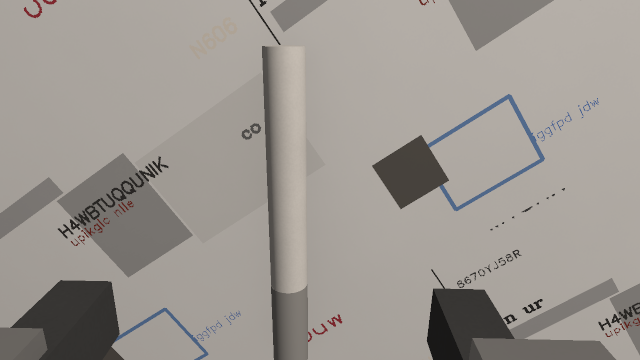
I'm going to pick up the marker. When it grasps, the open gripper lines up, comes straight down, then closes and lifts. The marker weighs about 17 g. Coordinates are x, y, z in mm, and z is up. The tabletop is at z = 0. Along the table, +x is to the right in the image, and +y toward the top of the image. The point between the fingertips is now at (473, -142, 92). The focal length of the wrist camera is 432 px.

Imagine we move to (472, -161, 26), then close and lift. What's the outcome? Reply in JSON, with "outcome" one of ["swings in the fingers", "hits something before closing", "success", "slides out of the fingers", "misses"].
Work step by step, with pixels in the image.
Open fingertips: (199, 245) and (380, 249)
Their height above the table: 26 mm
Way in: clear.
Between the pads: nothing. They close 10 mm short of it.
Answer: {"outcome": "misses"}

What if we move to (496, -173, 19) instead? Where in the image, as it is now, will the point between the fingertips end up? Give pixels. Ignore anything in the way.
(352, 265)

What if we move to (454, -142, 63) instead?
(218, 245)

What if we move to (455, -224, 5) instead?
(261, 344)

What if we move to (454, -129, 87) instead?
(187, 248)

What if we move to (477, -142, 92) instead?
(290, 309)

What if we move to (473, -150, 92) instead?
(274, 338)

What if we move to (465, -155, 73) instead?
(254, 309)
